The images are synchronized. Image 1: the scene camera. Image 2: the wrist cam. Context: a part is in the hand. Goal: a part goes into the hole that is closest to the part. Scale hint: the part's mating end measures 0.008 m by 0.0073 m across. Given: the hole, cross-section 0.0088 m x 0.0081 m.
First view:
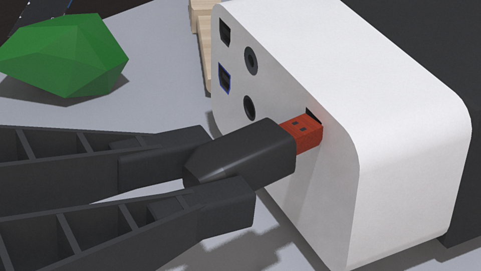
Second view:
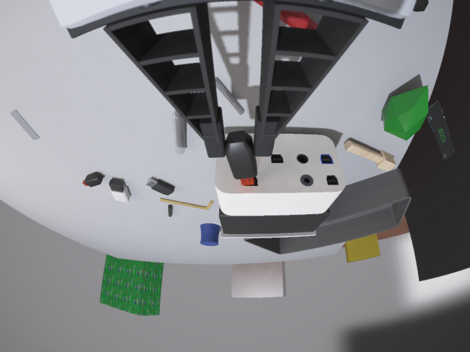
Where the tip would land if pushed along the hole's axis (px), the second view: (248, 181)
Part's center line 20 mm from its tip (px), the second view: (243, 162)
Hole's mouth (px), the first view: (312, 126)
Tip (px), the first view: (314, 129)
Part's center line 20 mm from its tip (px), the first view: (257, 155)
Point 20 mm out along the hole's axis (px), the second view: (252, 162)
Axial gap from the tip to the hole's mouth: 0.001 m
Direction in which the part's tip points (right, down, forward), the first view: [0.81, -0.35, 0.47]
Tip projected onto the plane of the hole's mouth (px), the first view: (316, 129)

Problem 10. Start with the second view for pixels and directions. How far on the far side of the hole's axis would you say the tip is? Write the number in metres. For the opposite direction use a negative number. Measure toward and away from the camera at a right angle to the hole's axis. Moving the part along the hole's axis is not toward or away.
0.000

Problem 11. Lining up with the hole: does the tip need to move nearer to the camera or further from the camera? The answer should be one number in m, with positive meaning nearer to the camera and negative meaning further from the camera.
0.000
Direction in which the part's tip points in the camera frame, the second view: [0.19, 0.54, 0.82]
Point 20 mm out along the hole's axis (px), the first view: (250, 144)
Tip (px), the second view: (248, 180)
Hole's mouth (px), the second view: (250, 180)

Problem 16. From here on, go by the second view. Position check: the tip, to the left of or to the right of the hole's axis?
Left

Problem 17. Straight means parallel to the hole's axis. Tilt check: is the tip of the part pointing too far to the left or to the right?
right
